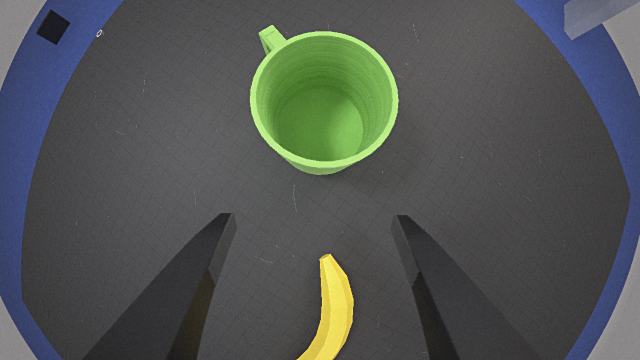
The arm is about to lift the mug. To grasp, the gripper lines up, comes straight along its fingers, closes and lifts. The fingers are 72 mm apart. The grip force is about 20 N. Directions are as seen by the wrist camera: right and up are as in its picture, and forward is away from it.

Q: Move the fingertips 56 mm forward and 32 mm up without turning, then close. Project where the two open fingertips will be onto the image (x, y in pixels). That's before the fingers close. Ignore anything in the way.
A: (263, 159) and (369, 160)

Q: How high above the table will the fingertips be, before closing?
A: 66 mm

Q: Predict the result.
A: It slips out as the fingers close.
